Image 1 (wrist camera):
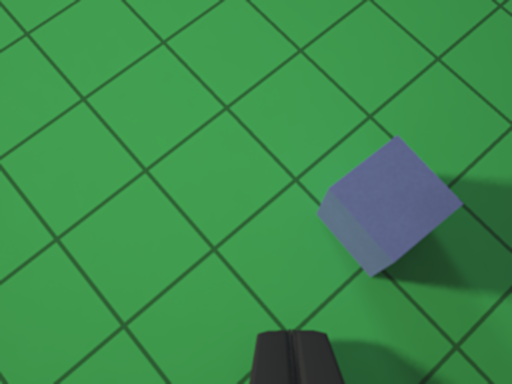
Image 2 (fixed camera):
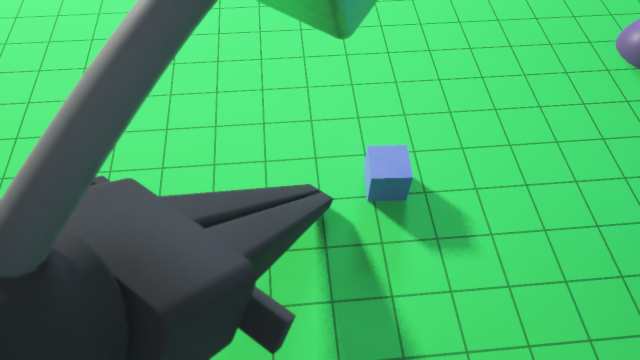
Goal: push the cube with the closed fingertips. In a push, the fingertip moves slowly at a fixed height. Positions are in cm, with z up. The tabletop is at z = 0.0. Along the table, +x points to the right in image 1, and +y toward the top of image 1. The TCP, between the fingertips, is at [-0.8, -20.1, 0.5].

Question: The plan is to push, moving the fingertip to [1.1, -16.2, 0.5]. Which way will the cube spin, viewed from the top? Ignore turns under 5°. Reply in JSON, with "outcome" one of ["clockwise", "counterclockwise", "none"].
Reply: {"outcome": "clockwise"}
